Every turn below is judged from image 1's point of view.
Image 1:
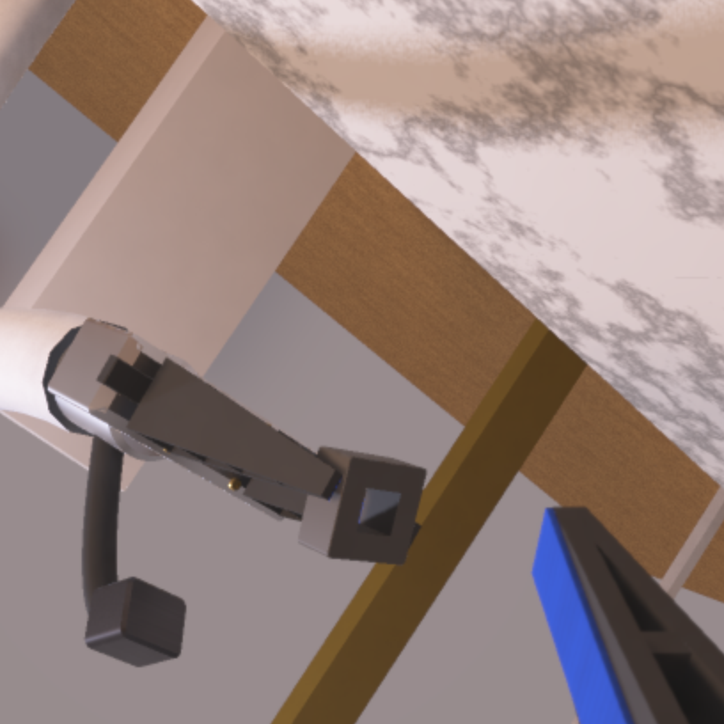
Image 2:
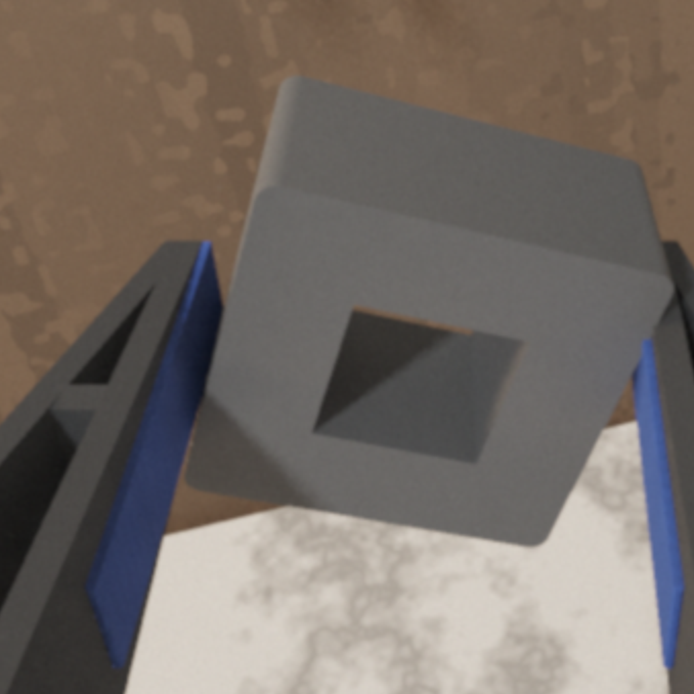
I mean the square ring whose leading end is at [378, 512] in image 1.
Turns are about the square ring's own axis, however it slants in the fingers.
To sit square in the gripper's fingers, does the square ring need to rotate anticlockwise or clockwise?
Clockwise

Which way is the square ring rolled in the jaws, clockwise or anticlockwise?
Anticlockwise

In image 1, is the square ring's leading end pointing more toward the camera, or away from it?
Toward

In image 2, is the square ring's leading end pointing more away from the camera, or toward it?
Away
